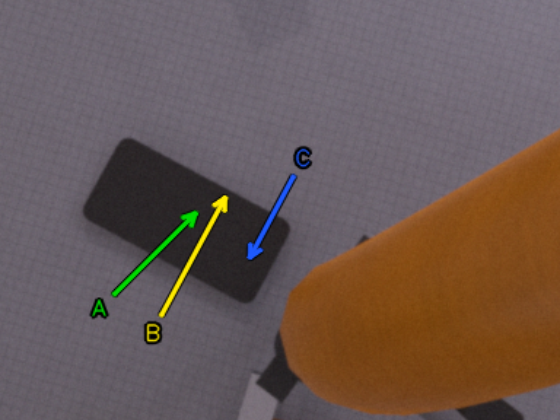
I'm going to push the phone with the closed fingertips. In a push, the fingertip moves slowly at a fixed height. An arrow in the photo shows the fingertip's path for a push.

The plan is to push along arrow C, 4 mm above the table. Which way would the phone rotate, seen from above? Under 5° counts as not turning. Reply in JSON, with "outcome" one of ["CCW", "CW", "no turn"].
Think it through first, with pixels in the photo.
The push goes from (293, 176) to (250, 257).
In the photo, it goes mostly down.
The center of mass is at (186, 220).
The push's line passes right of the center of mass.
Pushing down, right of the center of mass, turns it clockwise.
Answer: {"outcome": "CW"}
